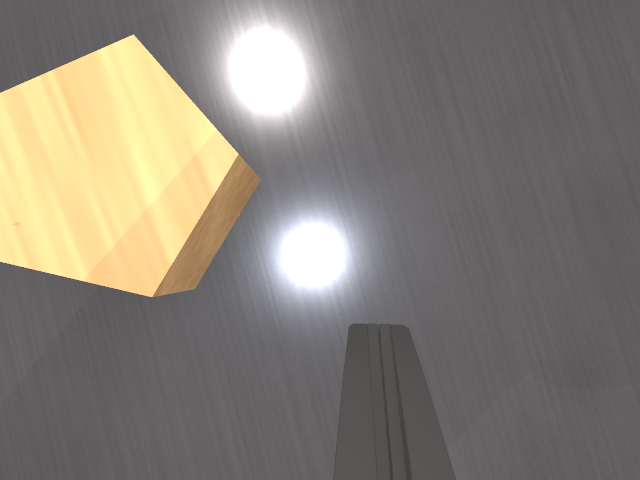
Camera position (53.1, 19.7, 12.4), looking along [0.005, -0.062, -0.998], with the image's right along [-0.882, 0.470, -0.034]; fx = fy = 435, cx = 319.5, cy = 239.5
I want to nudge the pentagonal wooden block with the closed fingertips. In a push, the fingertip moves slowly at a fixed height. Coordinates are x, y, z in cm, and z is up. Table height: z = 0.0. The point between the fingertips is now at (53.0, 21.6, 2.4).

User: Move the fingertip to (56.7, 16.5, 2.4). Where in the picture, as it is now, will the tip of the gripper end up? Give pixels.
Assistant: (135, 212)

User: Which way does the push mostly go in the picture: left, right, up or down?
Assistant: left

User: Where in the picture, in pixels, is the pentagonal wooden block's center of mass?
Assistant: (130, 180)

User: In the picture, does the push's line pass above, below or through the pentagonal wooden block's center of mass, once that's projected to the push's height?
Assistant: Below it

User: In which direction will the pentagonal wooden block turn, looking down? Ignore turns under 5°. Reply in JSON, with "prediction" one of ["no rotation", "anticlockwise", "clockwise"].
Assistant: {"prediction": "clockwise"}
